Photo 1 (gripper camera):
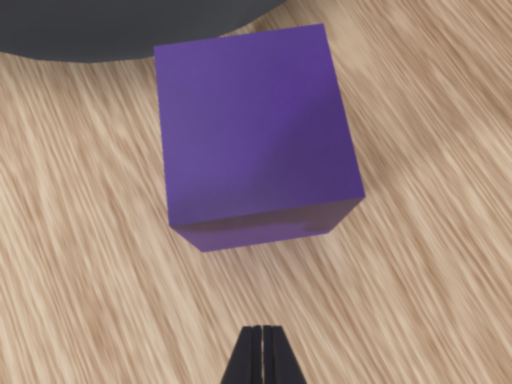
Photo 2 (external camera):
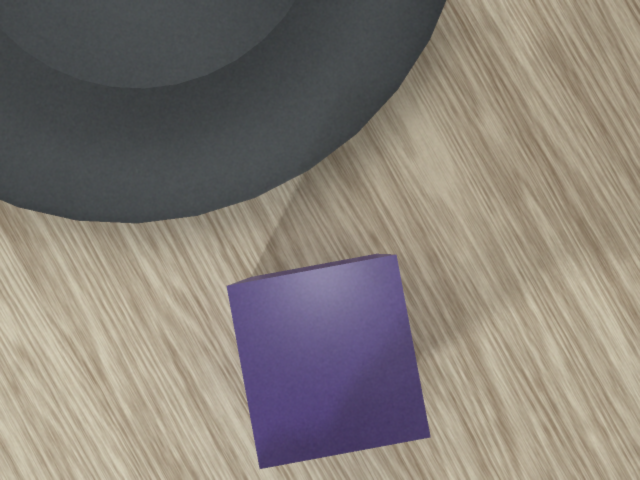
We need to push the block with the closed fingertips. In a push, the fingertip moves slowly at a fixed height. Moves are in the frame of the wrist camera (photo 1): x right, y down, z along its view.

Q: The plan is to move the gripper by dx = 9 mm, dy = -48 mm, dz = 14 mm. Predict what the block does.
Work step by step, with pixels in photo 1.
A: The push goes from (262, 337) to (289, 168).
In photo 1, it goes mostly up.
The center of mass is at (254, 154). Projected to the push's height, it's at (253, 144).
The push's line passes right of the center of mass.
Pushing up, right of the center of mass, turns it counterclockwise.
Answer: It slides, and turns counterclockwise by about 15° (seen from above).
